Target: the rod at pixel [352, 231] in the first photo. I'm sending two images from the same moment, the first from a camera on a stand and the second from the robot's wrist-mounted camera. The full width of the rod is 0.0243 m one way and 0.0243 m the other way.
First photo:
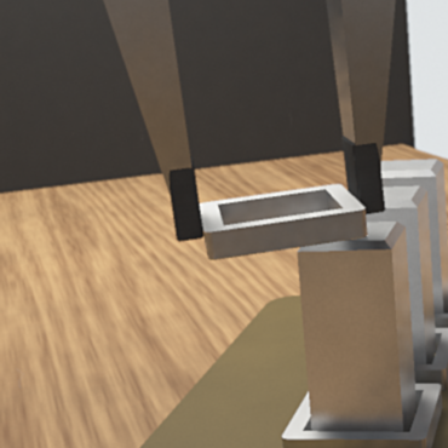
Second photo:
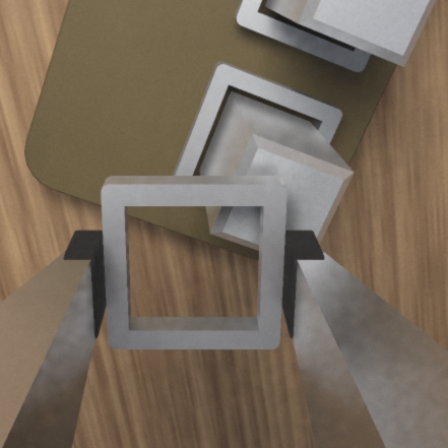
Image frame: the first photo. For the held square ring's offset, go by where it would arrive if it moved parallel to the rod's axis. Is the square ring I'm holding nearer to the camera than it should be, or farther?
It's nearer than it should be.

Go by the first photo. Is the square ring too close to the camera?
Yes.

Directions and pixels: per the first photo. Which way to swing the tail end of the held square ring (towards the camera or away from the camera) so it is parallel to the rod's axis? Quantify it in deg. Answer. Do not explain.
Towards, 0.5 degrees

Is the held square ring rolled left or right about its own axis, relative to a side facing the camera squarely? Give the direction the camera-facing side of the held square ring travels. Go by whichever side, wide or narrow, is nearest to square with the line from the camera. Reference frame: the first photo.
Right

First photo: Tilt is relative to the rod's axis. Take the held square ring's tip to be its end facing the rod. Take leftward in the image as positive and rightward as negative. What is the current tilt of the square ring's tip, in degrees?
-2.3°

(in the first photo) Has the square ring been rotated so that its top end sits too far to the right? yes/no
no

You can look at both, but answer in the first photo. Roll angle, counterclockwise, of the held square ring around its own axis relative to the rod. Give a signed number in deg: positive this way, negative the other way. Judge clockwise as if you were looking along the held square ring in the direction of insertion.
21.1
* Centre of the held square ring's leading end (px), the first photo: (281, 232)
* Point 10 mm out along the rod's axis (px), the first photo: (349, 193)
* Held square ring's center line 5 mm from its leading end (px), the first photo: (278, 213)
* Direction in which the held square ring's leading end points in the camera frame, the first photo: [0.10, 0.98, 0.19]
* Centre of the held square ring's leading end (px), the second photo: (194, 258)
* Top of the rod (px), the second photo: (282, 206)
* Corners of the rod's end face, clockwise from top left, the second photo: (258, 147), (344, 180), (305, 261), (222, 231)
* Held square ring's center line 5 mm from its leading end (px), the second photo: (194, 267)
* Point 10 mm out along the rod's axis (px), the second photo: (289, 221)
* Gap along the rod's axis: 4 mm
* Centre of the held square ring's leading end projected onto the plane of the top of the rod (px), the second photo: (193, 251)
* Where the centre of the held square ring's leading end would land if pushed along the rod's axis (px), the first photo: (282, 248)

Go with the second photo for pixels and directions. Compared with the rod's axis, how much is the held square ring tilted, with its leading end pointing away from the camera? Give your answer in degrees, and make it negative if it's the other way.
1.3

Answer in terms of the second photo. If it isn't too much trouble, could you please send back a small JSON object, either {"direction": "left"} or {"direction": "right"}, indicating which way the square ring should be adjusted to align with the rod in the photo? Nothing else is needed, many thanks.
{"direction": "right"}

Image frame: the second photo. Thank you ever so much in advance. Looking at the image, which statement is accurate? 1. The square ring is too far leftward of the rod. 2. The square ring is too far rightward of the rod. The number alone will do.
1

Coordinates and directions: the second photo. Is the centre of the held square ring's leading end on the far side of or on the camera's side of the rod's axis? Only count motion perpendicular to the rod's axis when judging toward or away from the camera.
Far side

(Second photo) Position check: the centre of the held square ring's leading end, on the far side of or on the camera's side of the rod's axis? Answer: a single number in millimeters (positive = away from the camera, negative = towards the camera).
5
